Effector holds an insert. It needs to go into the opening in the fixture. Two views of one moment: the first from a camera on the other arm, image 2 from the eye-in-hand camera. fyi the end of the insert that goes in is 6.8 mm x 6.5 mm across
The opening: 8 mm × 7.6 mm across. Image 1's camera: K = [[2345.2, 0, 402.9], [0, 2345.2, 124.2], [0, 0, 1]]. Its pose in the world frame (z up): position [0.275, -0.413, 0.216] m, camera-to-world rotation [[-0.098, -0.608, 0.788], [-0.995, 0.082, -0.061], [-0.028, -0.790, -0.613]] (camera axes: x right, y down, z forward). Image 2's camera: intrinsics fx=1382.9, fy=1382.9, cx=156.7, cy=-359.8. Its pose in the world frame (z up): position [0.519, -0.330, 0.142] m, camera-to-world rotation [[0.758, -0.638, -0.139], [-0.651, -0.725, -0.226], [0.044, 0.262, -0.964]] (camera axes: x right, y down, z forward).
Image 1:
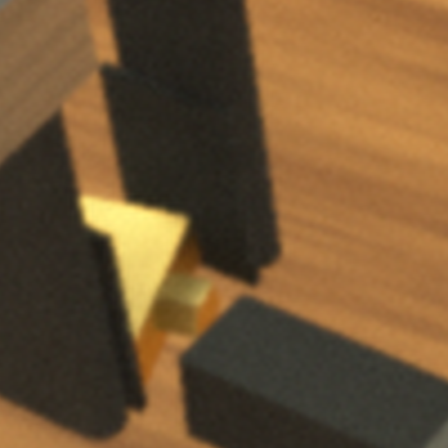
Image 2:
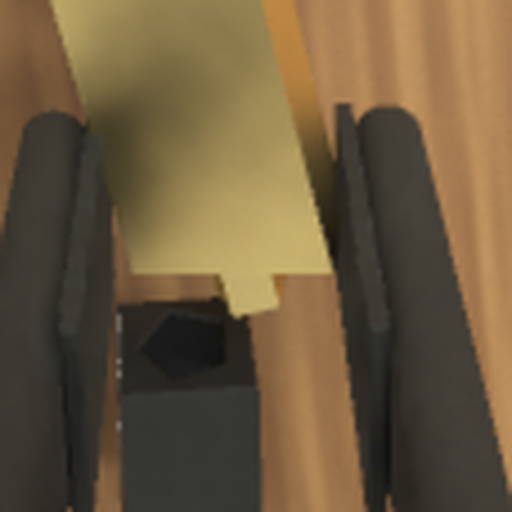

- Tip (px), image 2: (253, 290)
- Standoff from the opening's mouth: 5 mm
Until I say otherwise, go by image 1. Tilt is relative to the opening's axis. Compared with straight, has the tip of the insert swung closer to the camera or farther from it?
farther
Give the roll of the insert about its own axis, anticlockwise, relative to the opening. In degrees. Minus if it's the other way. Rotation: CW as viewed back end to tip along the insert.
-19
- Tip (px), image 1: (208, 312)
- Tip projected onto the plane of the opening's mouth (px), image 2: (255, 338)
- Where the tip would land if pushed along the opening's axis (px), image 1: (246, 328)
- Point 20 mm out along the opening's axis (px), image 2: (176, 151)
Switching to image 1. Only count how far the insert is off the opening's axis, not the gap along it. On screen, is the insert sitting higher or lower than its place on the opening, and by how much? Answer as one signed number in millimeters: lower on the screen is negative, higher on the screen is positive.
+5 mm
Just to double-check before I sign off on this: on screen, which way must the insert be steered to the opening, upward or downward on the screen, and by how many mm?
Downward, 5 mm
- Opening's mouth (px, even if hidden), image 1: (212, 362)
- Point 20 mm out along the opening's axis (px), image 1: (69, 299)
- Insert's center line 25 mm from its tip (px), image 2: (186, 47)
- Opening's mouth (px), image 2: (185, 342)
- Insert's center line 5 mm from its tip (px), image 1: (168, 303)
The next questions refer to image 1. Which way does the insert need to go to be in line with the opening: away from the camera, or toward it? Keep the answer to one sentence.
It needs to go toward the camera.
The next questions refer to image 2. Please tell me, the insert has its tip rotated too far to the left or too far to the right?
Too far to the right.
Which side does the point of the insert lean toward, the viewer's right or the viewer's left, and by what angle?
The viewer's right, 12°
